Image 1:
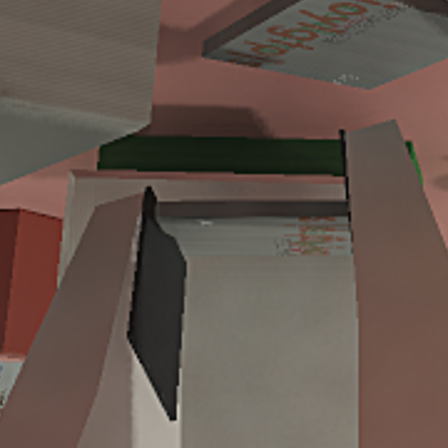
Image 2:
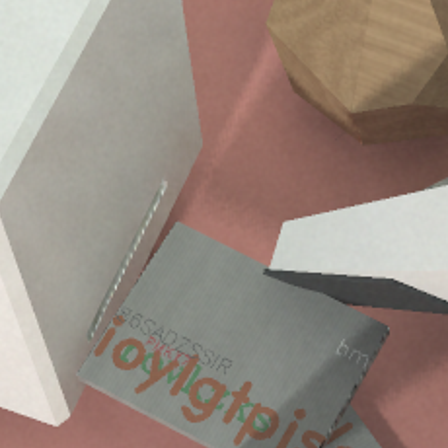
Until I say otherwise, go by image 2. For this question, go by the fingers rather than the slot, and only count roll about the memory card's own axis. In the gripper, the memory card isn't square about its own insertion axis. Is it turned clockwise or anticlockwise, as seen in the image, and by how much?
clockwise, 14°
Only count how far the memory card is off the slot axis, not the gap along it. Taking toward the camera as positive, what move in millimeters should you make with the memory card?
-4.0 mm
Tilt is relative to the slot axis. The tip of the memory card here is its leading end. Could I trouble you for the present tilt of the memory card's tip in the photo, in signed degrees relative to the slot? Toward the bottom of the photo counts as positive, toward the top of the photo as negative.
-8°
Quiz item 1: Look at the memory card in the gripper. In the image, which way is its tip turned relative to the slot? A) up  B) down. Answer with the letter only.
A
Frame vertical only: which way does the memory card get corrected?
Toward the top
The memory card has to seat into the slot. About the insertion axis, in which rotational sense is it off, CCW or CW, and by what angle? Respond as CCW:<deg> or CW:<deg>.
CCW:3
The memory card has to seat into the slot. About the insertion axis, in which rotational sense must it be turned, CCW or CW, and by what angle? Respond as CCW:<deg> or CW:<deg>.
CW:3
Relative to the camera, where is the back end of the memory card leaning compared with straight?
Toward the camera
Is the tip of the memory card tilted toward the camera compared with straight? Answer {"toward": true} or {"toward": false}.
{"toward": false}
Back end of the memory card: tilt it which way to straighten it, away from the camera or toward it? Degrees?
Away from the camera, 3°
